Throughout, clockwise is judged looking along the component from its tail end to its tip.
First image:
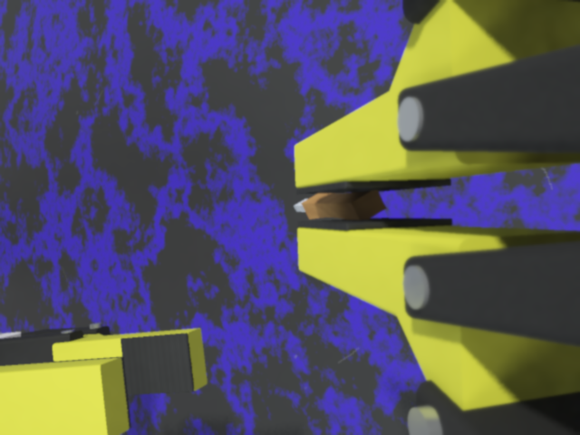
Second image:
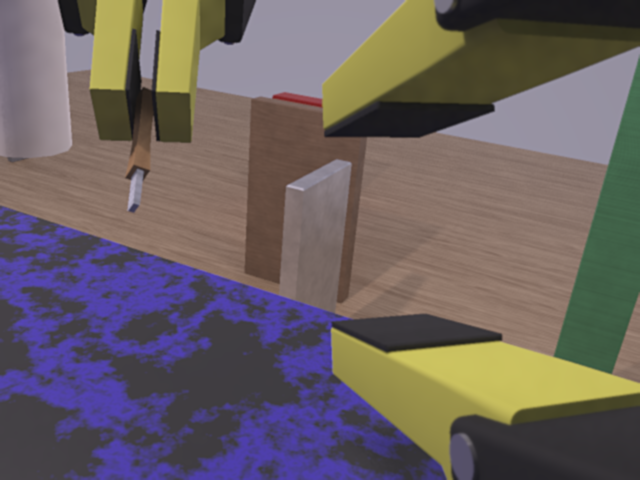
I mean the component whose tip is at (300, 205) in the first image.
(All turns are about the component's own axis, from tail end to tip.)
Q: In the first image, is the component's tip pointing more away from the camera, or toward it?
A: away
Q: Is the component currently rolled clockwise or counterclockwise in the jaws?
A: counterclockwise
